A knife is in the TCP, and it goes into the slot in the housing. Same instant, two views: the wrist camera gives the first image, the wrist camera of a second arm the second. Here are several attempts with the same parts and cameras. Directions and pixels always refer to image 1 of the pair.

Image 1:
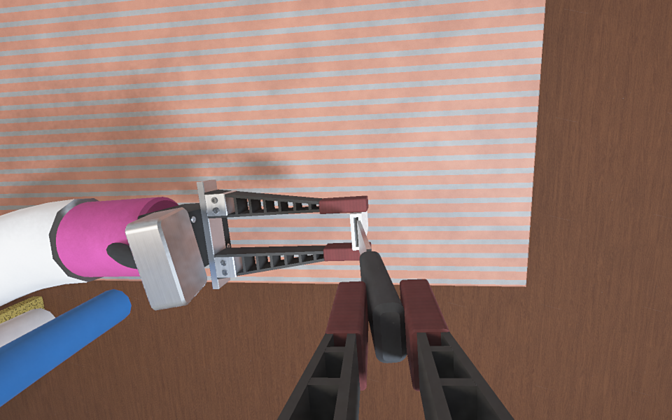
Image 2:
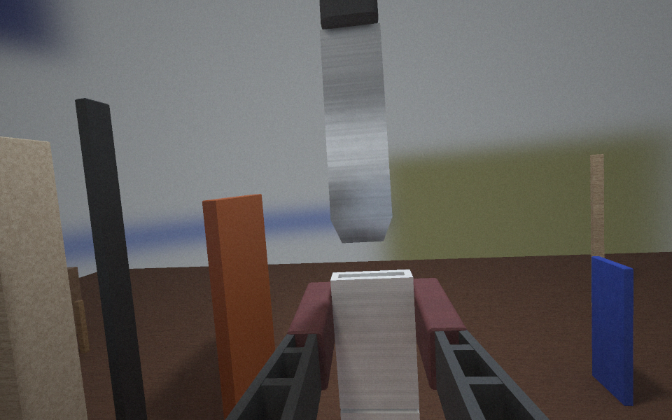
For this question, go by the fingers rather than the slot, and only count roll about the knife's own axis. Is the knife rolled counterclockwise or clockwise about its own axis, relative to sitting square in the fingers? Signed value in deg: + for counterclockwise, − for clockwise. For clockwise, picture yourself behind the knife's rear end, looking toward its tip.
0
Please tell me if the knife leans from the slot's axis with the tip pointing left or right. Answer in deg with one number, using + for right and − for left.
-8
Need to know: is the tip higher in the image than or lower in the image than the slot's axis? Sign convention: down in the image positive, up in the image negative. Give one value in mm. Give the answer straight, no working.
-2.3
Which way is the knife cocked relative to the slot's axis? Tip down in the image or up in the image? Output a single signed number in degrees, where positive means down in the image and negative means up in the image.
1
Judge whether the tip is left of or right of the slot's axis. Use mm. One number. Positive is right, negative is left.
2.1
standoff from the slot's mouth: 10.7 mm

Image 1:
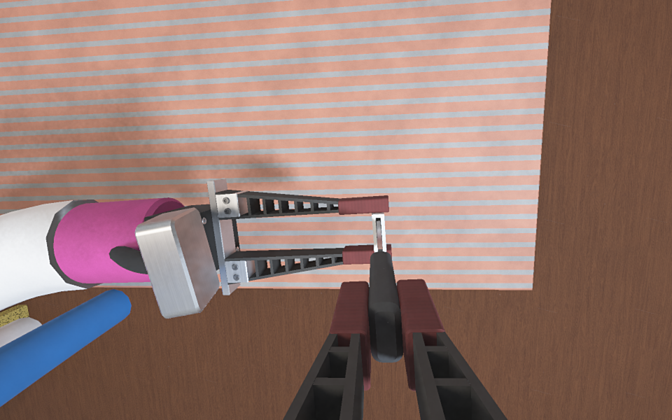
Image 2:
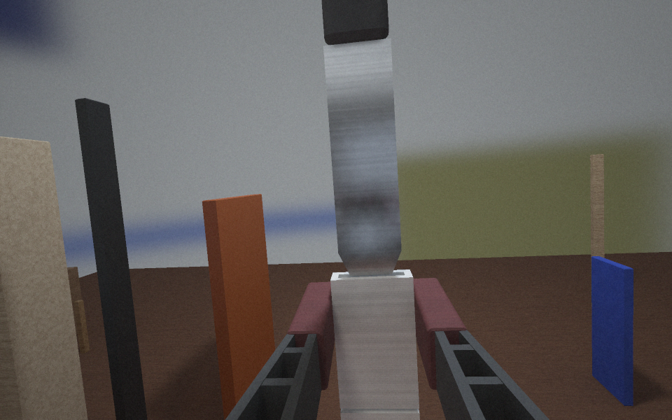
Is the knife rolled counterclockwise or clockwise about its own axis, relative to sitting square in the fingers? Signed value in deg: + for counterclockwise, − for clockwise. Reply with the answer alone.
0
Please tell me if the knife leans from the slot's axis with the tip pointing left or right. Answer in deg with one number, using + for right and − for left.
0
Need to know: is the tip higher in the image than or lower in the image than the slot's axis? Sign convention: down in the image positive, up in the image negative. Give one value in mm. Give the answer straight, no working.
0.0
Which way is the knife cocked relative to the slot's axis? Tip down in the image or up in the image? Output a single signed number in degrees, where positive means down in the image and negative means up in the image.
0
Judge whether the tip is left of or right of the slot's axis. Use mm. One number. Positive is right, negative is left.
0.0
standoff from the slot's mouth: 0.1 mm
